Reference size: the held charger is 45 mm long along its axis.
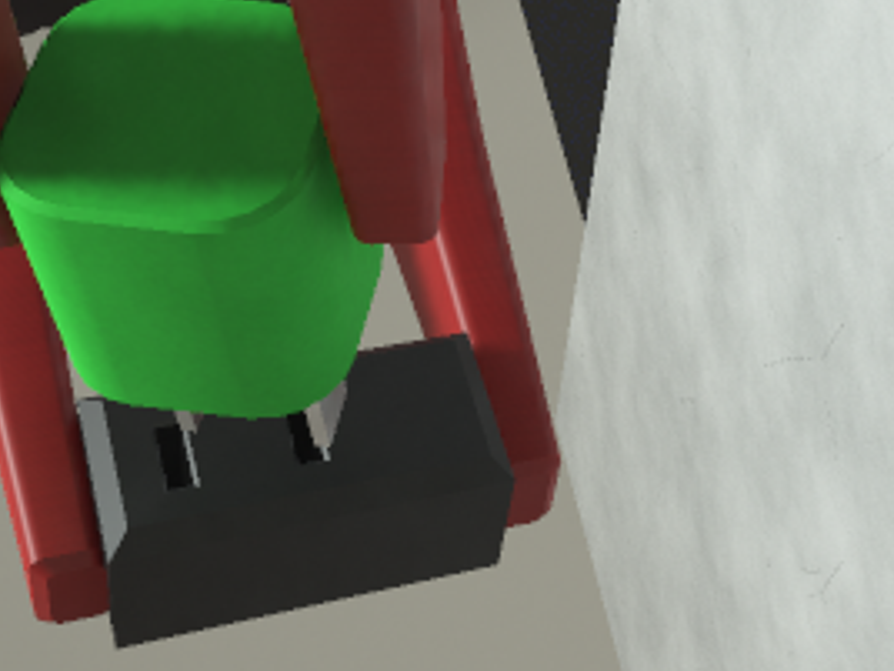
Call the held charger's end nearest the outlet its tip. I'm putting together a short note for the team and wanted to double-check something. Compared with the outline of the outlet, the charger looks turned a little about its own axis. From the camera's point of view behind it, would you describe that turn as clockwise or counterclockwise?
Clockwise

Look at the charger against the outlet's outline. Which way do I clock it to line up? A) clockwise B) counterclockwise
B

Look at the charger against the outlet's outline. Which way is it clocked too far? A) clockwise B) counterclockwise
A

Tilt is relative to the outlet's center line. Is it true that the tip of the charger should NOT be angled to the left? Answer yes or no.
no

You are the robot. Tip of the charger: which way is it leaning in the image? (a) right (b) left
a

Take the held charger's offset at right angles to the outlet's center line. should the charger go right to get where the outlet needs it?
no

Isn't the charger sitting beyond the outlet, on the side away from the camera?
No

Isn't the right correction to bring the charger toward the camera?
No

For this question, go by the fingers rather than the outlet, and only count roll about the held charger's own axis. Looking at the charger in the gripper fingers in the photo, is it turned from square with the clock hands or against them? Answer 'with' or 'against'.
with
